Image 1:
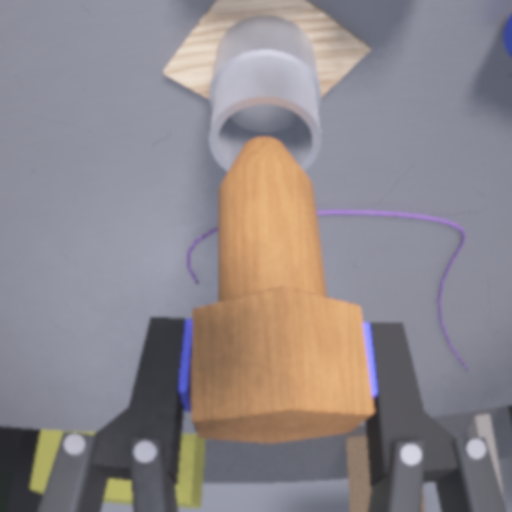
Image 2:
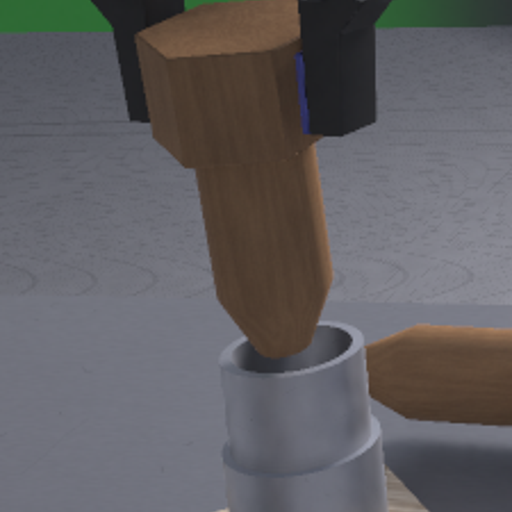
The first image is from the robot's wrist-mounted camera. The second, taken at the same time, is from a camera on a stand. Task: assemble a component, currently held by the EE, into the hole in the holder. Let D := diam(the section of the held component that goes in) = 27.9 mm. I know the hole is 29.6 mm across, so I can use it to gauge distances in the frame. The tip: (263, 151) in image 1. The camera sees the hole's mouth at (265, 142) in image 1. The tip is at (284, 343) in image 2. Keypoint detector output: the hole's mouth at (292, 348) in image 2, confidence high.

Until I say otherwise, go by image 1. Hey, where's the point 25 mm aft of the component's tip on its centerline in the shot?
(267, 217)

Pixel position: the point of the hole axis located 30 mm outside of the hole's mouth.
(264, 213)

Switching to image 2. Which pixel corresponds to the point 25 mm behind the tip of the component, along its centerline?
(270, 254)

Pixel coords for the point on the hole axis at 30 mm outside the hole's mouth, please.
(279, 234)

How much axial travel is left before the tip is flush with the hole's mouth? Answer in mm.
2 mm

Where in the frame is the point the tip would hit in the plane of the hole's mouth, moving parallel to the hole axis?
(285, 351)

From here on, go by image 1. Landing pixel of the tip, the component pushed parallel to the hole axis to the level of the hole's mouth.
(263, 147)

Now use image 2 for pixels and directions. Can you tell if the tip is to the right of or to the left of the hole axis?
left

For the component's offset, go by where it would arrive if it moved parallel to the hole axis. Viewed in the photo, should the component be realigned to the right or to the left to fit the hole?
Right

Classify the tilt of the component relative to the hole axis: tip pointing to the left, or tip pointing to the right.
right

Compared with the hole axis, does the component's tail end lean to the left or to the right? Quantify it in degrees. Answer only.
2.2° left

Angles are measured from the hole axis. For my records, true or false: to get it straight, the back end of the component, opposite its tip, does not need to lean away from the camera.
False

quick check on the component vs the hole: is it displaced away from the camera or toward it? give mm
toward the camera, 1 mm
